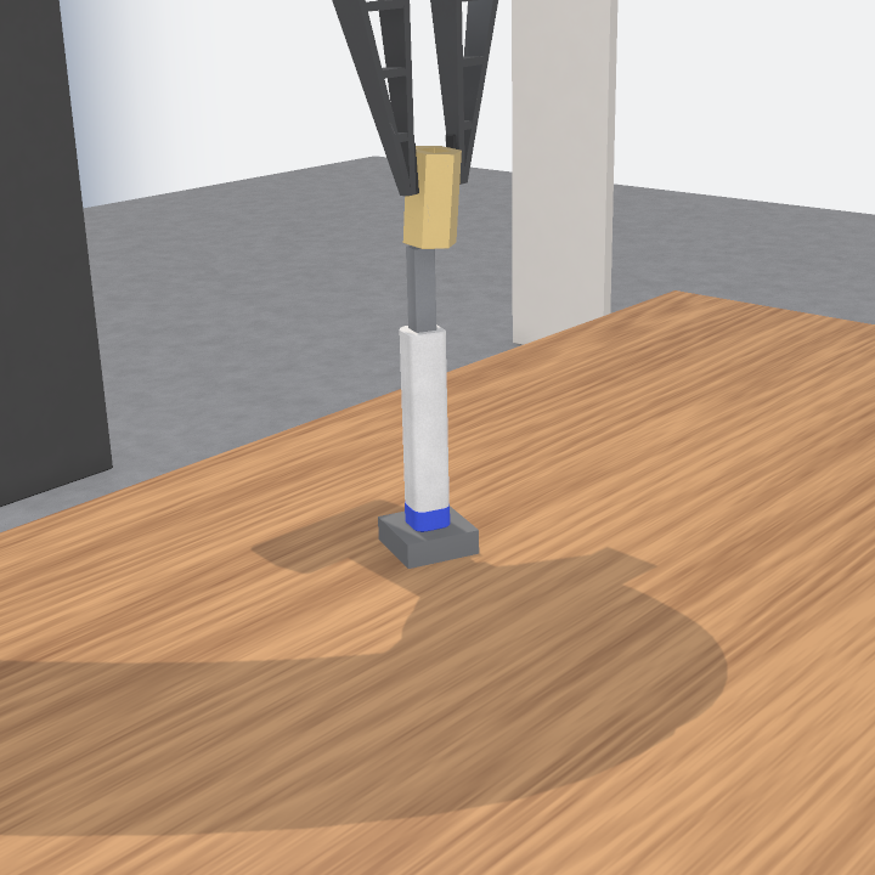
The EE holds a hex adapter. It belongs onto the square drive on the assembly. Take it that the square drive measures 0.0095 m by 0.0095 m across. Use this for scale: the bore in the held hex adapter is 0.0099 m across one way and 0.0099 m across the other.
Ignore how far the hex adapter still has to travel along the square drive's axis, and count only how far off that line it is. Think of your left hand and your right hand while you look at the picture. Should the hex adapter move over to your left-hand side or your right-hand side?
It should move over to the left-hand side.

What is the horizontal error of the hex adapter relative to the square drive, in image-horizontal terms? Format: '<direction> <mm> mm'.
right 4 mm

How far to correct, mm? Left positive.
4 mm

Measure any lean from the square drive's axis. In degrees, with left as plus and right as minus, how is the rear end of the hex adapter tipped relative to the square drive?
-4.2°

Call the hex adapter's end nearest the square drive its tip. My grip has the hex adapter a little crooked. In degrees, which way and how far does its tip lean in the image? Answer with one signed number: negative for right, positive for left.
4.2°
